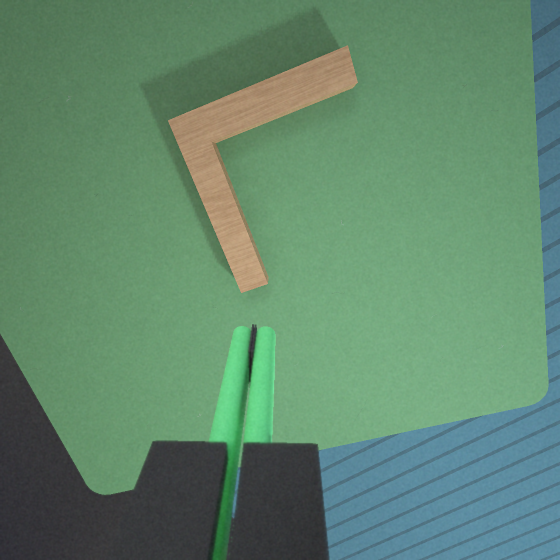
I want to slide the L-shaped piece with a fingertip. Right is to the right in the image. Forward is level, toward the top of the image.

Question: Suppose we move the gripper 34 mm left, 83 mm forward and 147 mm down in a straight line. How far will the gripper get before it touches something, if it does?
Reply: About 151 mm
